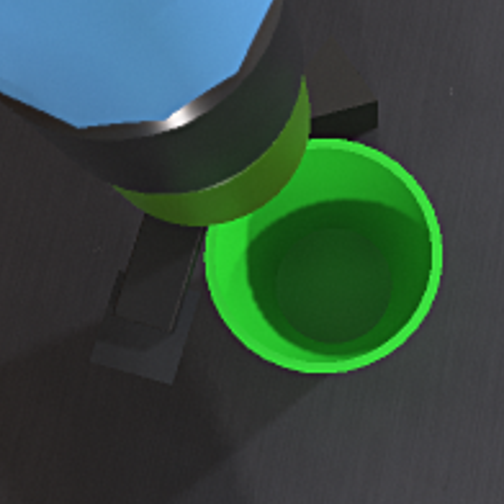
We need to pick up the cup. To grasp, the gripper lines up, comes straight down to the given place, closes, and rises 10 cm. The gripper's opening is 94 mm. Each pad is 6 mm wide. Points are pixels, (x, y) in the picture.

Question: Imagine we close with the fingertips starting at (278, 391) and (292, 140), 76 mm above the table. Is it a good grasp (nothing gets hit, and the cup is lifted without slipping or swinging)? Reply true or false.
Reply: true
